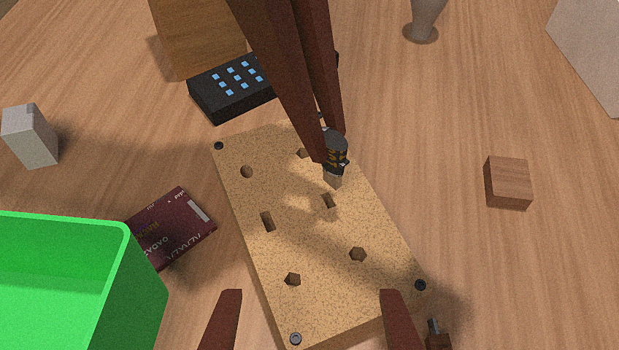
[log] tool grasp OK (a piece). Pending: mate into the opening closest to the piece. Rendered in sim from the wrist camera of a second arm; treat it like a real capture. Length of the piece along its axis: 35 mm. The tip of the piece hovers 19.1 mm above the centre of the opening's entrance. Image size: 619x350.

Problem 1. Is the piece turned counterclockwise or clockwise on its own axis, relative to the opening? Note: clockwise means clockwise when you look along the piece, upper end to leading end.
Counterclockwise
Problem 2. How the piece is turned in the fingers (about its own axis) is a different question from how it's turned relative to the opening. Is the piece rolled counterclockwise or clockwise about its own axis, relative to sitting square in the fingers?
Clockwise
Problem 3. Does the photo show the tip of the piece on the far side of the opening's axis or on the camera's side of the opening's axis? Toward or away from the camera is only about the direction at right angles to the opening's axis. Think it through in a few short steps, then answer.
Leading end at (332, 183), opening at (328, 199)
Gap along the axis ≈ 19.1 mm
Pushed straight in, it lands at (330, 203)
Its miss has a component of 3.3 px towards the camera
Scale that way ≈ 1.53 px/mm
Offset = 3.3 / 1.53 = 2.2 mm
Answer: Camera's side
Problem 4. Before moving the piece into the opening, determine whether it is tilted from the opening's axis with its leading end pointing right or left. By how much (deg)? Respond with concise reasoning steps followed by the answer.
Leading end at (332, 183)
30 mm back along its center line: (331, 145)
If it were straight, that would be at (335, 145)
The difference has a component of 3.9 px left
At about 2.18 px/mm, that's 3.9 / 2.18 = 1.8 mm
Its upper end leans asin(1.8 / 30) = 3° that way, so its leading end points right
Answer: Right, 3 degrees
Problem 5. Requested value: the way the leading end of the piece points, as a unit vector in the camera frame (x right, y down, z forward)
[0.05, 0.60, 0.80]
